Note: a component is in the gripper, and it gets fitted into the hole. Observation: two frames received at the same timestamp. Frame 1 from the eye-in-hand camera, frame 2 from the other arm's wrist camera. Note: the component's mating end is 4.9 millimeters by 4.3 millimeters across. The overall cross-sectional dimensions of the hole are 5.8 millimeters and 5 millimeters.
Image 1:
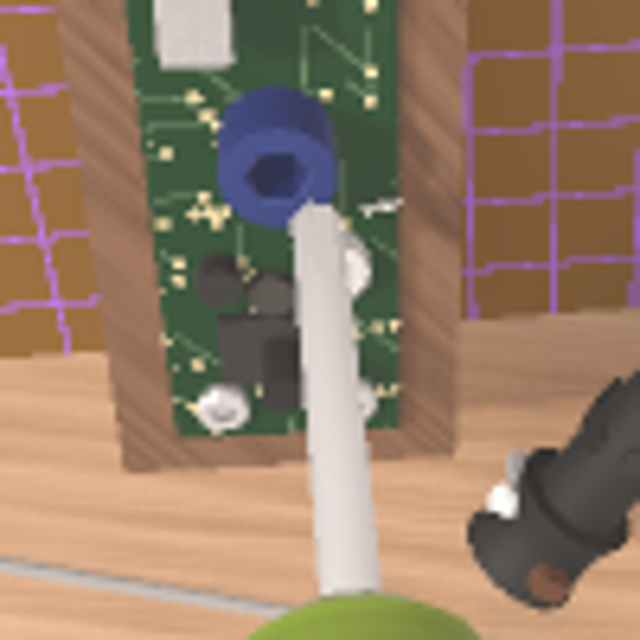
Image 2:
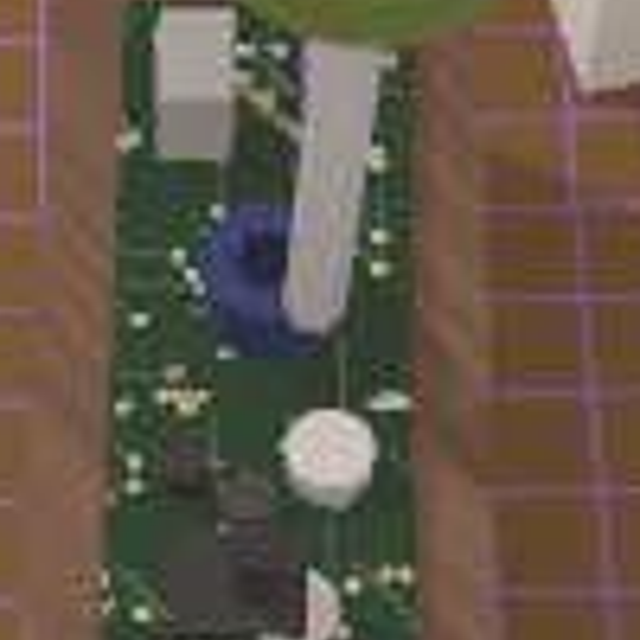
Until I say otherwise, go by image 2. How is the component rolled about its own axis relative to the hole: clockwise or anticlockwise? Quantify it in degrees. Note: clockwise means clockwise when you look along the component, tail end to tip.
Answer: Can't tell exactly from this view: somewhere between 28° clockwise and 1° anticlockwise. I'd look again from closer, or from another side.

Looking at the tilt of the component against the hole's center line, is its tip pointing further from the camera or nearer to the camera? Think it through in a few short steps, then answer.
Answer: Tip at [314, 308]
30 mm back along its center line: [340, 108]
If it were straight, that would be at [333, 88]
The difference has a component of 19.0 px nearer to the camera
At about 11.9 px/mm, that's 19.0 / 11.9 = 1.6 mm
Its tail end leans asin(1.6 / 30) = 3° that way, so its tip points further from the camera
Final answer: Further

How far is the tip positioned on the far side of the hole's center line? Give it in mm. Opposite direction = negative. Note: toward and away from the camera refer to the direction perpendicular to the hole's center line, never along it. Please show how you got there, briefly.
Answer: Image 2: tip at [314, 308], hole at [271, 259]
Image 1: tip at [317, 218], hole at [277, 178]
Let g be the gap along the axis, d the offset away from image 2's camera, and s the offset to the right in image 2
s ≈ 3.7 mm
In image 2 it looks -3.7 mm out along the axis: 0.53 g + 0.85 d - 0.01 s = -3.7
In image 1 it looks 3.9 mm out along the axis: 0.59 g - 0.81 d + 0.03 s = 3.9
Solving: g = 0.3 mm, d = -4.5 mm
Final answer: -4.5

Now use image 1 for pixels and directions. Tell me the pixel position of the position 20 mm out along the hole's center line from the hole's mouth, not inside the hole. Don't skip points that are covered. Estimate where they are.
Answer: [283, 318]

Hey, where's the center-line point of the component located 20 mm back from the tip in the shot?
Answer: [330, 367]

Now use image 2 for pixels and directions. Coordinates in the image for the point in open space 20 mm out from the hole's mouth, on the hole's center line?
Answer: [279, 116]

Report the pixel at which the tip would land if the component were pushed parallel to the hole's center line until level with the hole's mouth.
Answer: [314, 309]

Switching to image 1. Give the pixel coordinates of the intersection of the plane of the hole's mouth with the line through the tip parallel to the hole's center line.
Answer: [316, 217]

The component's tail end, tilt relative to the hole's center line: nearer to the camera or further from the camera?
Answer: Further
